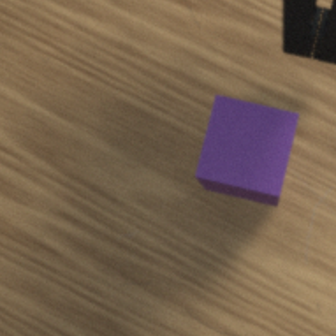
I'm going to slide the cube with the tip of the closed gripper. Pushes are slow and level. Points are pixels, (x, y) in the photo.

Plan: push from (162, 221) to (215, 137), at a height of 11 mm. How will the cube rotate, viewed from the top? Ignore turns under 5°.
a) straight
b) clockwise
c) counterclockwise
b
